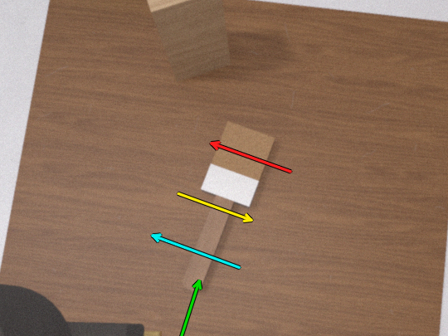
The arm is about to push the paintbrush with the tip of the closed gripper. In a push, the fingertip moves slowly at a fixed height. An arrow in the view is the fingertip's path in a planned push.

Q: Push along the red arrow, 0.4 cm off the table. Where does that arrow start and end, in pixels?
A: From (290, 171) to (211, 143)

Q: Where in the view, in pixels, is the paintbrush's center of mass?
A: (227, 194)

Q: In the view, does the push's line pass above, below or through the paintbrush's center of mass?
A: Above it

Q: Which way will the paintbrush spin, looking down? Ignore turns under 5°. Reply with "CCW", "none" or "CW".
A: CCW
